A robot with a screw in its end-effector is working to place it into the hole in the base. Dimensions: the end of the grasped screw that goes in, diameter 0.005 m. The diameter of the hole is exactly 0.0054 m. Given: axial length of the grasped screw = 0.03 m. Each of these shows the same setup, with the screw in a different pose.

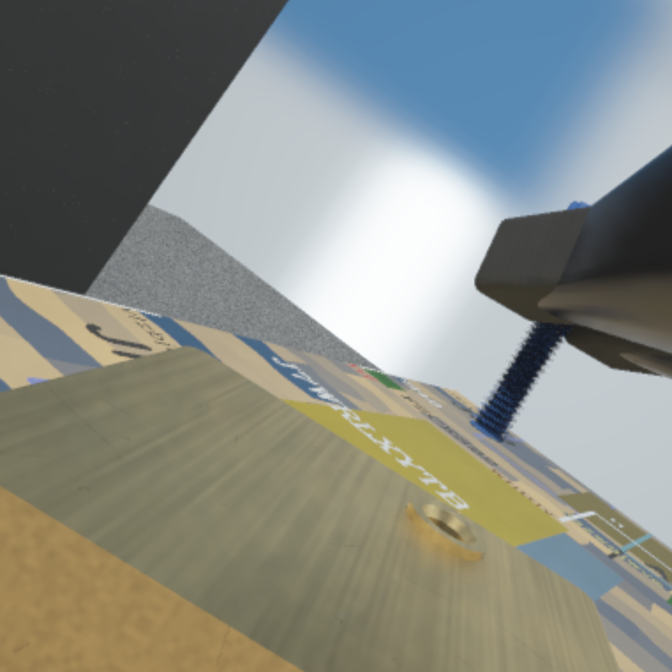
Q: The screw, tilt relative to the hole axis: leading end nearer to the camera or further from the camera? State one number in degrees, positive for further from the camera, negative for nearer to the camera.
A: -4.1

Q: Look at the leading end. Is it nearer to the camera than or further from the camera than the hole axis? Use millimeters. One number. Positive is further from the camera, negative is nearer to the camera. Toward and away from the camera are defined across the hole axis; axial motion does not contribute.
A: 3.4
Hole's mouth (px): (449, 523)

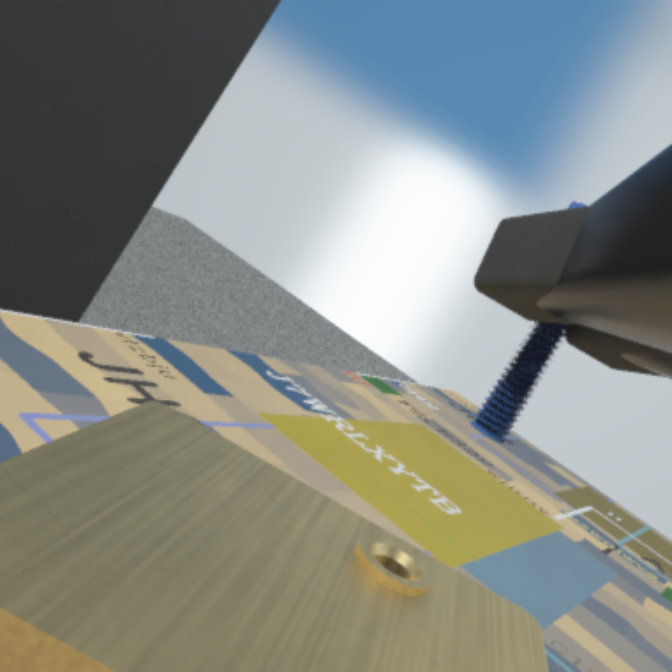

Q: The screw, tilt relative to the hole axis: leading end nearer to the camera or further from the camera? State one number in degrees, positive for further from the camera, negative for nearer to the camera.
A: -2.2

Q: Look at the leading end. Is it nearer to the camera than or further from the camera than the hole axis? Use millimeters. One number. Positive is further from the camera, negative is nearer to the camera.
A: -2.3
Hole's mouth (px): (396, 561)

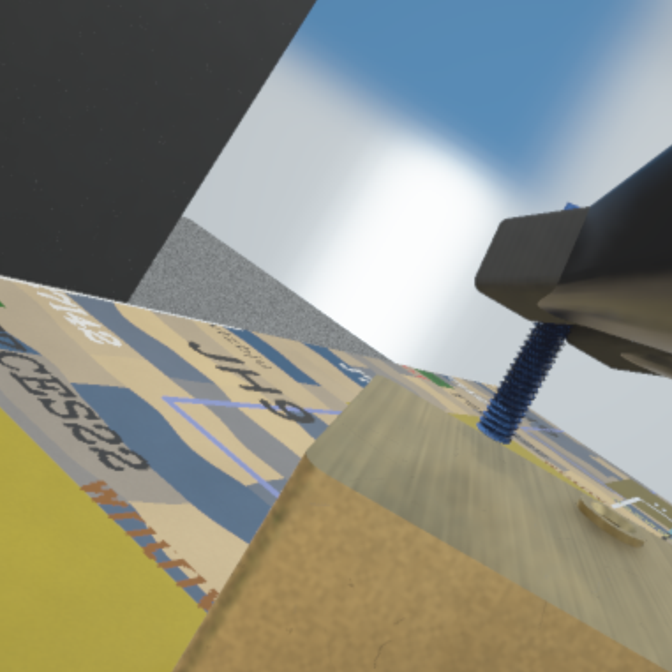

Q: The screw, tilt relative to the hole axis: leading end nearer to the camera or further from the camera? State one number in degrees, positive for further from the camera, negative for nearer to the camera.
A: 3.9

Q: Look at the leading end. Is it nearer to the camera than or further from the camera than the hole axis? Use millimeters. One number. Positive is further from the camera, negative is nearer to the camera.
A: -13.3
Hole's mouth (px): (613, 517)
